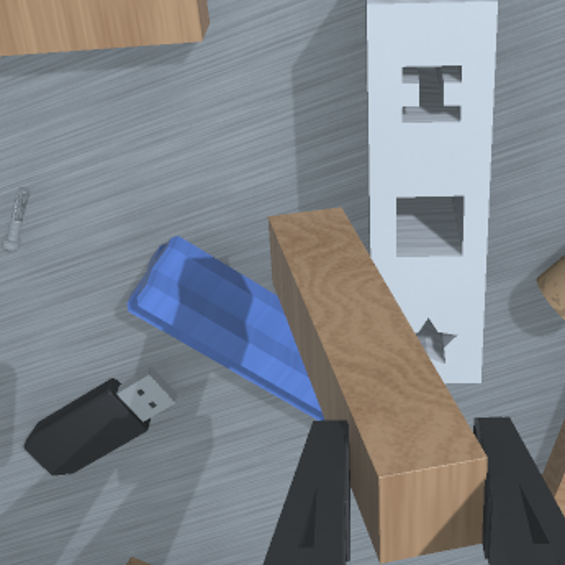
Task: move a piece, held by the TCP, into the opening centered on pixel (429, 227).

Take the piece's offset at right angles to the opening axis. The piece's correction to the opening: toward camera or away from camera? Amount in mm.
Away from camera, 11 mm.
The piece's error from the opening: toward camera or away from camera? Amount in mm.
Toward camera, 11 mm.
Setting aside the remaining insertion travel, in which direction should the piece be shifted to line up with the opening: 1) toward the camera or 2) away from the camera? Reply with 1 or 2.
2
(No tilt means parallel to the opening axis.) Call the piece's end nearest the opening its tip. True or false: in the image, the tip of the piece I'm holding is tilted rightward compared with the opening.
False
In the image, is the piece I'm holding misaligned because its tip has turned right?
No
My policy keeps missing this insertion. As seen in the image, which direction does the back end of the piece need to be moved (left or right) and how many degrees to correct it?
Left, 14 degrees
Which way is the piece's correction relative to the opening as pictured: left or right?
Right
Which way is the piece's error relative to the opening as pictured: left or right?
Left
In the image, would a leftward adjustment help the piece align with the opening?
No
